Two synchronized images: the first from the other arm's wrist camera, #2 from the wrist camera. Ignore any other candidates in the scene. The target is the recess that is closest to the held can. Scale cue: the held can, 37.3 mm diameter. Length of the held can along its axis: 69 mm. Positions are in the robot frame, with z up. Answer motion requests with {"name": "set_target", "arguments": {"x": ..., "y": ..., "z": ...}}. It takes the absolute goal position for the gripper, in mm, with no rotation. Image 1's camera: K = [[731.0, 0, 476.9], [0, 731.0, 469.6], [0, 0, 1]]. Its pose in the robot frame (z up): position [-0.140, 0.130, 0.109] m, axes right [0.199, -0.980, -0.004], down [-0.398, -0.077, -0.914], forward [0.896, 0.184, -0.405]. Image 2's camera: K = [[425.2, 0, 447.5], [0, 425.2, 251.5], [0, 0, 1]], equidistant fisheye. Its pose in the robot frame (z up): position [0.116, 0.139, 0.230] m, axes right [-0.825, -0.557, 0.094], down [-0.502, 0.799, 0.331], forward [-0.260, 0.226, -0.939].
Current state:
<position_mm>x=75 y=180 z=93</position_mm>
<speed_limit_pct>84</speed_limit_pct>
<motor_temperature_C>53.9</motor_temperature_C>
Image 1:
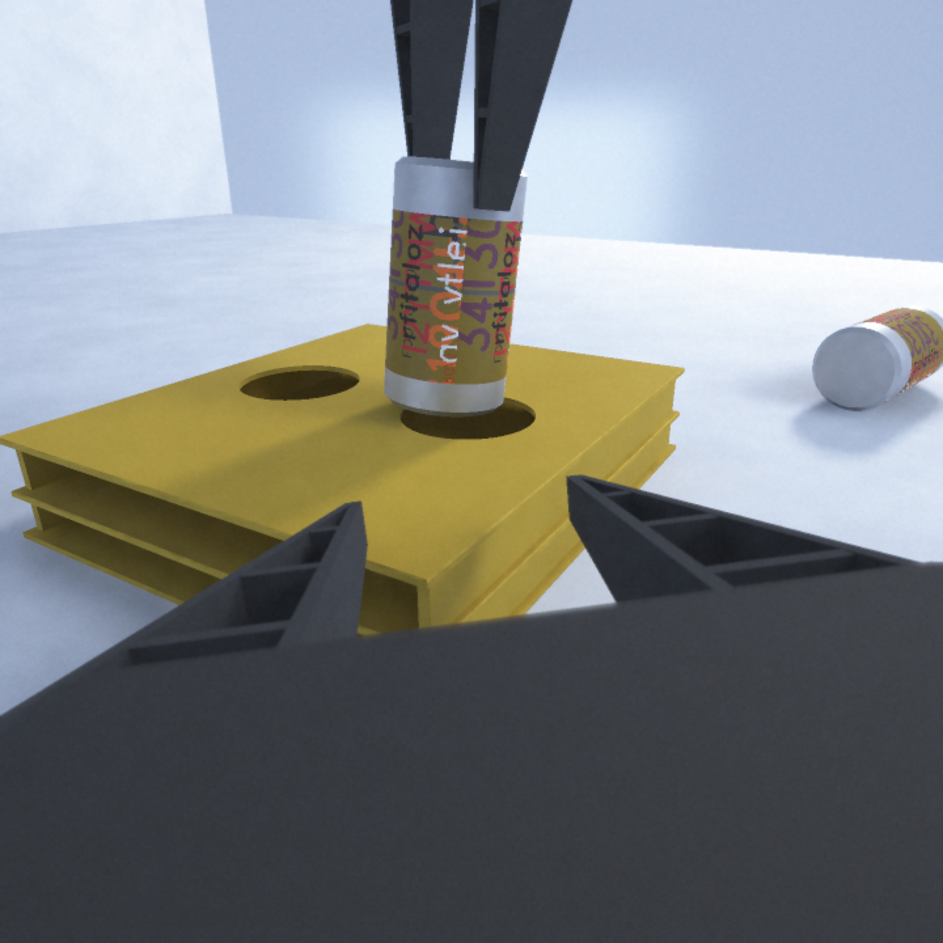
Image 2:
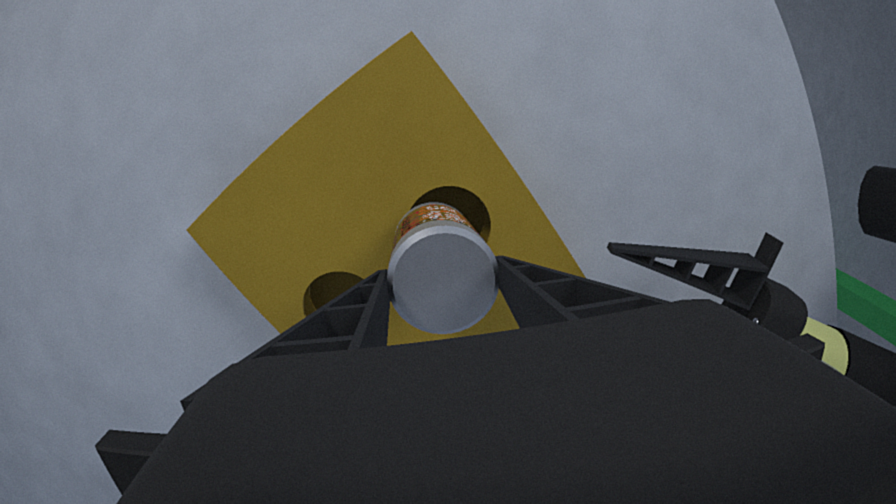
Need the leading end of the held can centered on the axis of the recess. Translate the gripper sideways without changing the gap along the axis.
{"name": "set_target", "arguments": {"x": 72, "y": 171, "z": 93}}

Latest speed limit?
84%
